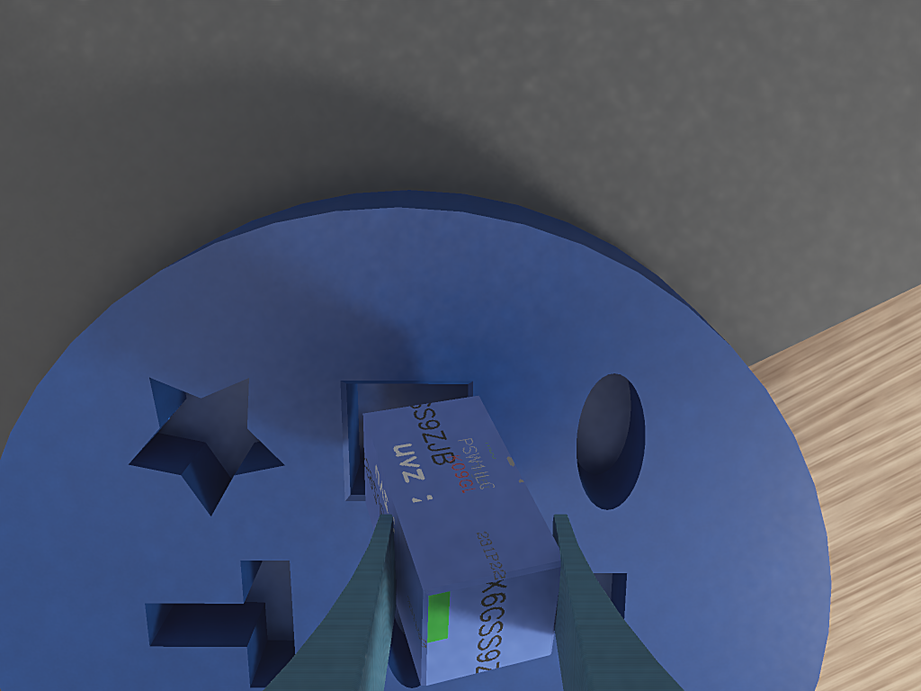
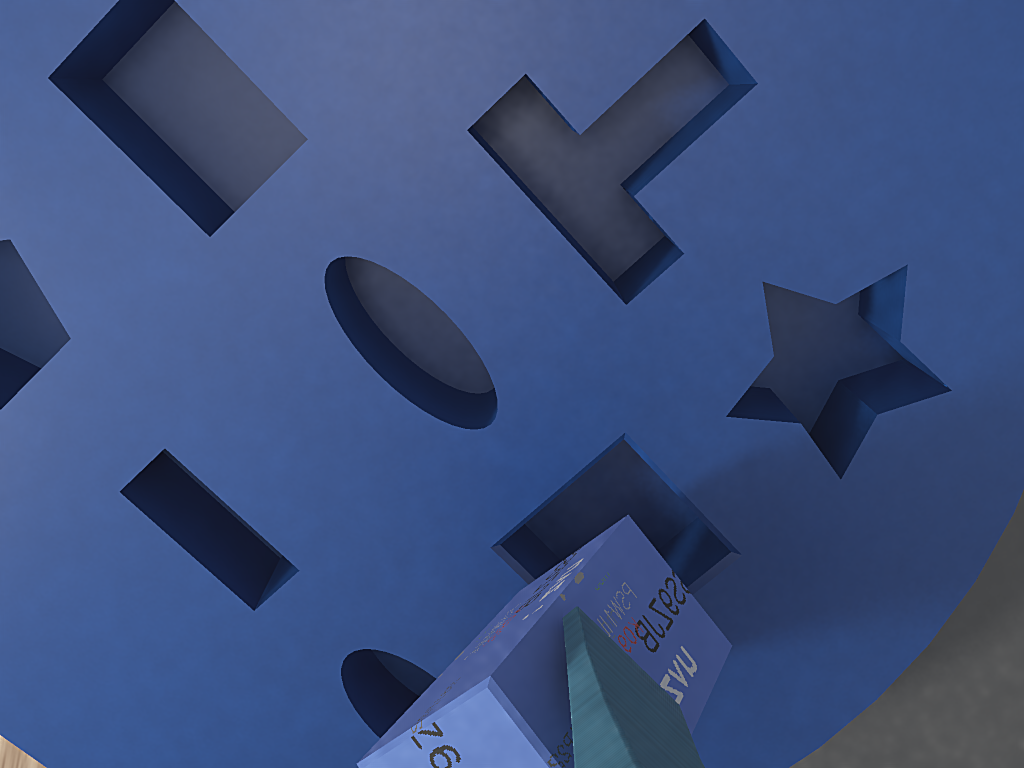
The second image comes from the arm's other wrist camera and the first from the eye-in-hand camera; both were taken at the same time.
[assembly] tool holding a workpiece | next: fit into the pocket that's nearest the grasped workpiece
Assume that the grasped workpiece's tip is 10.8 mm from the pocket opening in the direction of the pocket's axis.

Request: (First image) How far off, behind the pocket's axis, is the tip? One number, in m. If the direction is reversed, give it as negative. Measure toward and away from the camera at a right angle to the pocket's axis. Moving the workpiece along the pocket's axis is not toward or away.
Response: -0.0038
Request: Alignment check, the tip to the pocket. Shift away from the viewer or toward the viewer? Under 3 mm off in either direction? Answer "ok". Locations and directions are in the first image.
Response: Away
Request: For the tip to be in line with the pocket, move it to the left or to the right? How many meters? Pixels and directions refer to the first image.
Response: Left, 0.0027 m
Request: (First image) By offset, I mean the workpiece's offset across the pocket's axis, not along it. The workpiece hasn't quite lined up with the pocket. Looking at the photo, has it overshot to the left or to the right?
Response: It has overshot to the right.
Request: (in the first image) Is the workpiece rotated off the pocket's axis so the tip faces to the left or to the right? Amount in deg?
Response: Left, 20°
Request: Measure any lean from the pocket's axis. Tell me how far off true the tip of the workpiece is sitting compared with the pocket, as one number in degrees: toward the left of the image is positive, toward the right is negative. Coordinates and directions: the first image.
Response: 20°
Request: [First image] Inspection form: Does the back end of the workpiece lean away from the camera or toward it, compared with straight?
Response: The back end leans 15° away from the camera.
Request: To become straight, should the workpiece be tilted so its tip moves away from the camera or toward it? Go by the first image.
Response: It should be tilted so its tip moves away from the camera.
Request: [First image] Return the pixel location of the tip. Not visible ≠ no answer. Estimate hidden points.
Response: [420, 448]
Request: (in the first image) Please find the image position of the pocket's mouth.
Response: [407, 442]
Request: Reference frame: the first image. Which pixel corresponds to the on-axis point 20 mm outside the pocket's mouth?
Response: [400, 484]
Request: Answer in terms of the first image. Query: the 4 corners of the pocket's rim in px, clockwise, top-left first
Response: [345, 385], [468, 385], [467, 497], [349, 496]
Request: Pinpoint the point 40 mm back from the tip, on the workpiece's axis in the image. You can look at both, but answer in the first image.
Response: [484, 605]
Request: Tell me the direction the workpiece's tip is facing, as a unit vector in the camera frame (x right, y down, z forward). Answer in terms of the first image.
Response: [-0.30, -0.53, 0.79]
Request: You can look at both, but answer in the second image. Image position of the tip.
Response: [622, 615]
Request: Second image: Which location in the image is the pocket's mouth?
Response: [616, 551]
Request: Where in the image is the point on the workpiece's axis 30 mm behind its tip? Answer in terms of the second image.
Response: [539, 734]
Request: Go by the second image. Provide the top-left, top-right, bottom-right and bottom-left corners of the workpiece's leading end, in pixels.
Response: [526, 590], [629, 518], [726, 641], [616, 705]
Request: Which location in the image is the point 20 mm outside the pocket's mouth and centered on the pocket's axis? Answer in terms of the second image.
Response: [632, 619]
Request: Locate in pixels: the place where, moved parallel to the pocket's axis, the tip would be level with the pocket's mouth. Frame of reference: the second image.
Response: [614, 579]
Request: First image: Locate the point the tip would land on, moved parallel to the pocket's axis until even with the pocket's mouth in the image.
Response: [423, 427]
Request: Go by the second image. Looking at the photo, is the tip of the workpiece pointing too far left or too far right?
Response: It's pointing too far right.
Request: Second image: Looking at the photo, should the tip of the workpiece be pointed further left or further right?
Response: It should be pointed further left.
